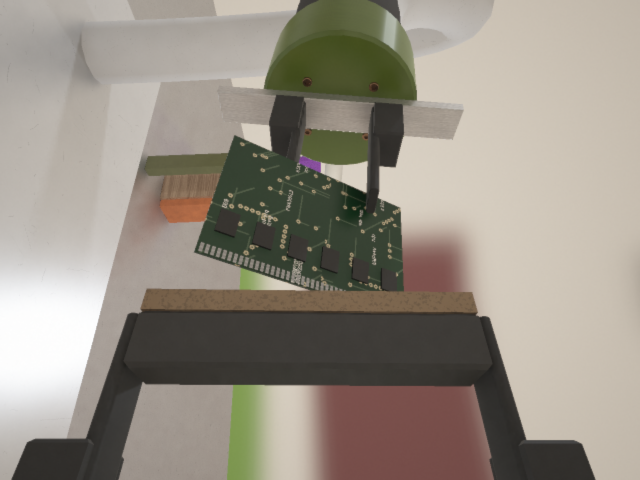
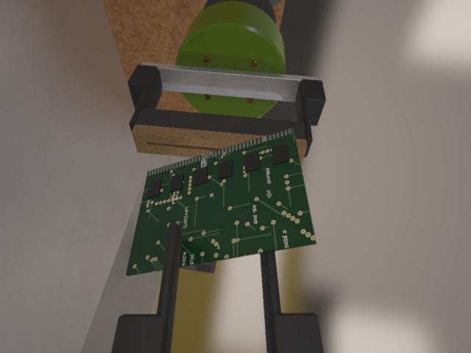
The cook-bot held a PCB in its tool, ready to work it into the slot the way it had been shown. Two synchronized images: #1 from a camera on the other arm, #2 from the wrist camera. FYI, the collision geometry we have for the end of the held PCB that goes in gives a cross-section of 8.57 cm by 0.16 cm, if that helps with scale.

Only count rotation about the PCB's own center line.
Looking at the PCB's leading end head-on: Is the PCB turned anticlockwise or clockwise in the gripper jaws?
clockwise
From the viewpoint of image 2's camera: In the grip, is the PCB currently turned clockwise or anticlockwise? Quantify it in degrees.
25.6° anticlockwise
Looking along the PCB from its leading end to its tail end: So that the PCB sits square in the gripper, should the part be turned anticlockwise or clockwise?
anticlockwise
